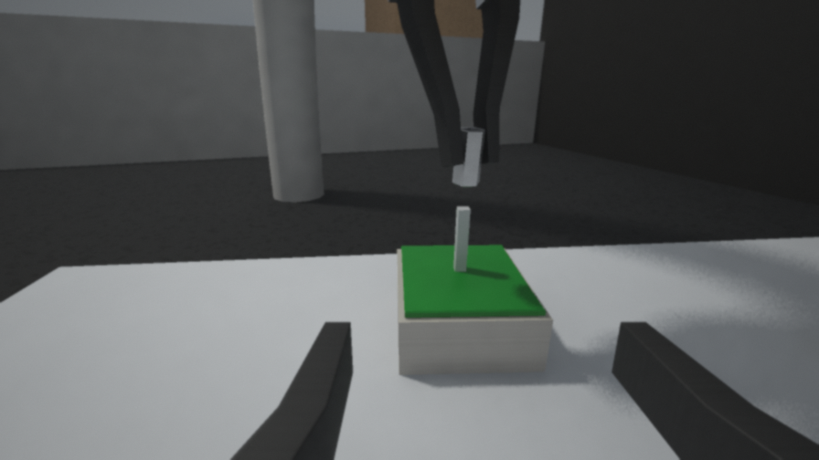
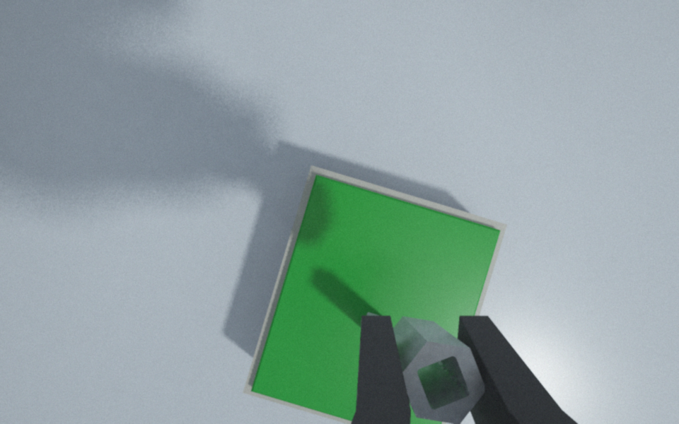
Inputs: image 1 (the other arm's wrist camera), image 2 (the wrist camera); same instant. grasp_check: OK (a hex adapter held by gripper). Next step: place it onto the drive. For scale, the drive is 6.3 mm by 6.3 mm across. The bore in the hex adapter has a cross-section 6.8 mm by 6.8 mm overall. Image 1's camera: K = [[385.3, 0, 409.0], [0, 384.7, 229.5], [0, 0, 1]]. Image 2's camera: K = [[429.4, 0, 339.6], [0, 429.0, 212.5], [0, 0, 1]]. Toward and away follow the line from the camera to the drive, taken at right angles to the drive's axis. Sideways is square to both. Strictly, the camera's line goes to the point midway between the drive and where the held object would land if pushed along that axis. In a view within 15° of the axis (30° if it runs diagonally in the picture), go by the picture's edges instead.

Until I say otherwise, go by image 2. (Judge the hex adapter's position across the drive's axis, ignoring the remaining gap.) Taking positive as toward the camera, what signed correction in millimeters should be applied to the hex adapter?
-6.9 mm
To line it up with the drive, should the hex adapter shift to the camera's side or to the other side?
the other side
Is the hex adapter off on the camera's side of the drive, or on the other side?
the camera's side
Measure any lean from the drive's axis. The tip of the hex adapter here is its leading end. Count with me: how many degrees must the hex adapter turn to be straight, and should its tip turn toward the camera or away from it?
5 degrees, toward the camera.
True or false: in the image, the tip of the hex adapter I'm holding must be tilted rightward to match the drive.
True
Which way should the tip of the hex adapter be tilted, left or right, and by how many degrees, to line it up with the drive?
Right, 2 degrees
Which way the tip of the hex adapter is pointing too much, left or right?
It points too much to the left.
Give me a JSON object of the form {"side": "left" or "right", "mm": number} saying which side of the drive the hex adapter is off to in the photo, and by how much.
{"side": "right", "mm": 7.7}
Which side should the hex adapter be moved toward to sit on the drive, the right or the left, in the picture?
left
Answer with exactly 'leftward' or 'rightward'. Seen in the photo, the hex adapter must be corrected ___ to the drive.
leftward
